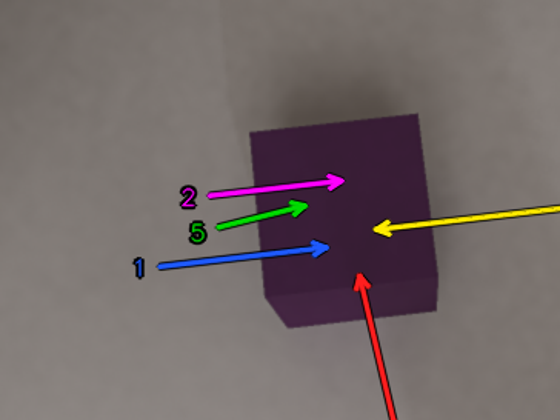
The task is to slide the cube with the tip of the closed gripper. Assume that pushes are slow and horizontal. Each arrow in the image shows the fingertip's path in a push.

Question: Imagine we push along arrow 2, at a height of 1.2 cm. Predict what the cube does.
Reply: It slides, and turns clockwise by about 45° (seen from above).

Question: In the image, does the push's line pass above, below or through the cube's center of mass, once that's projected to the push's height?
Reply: Above it

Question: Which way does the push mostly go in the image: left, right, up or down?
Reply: right

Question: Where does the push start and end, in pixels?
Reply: From [209, 195] to [341, 180]
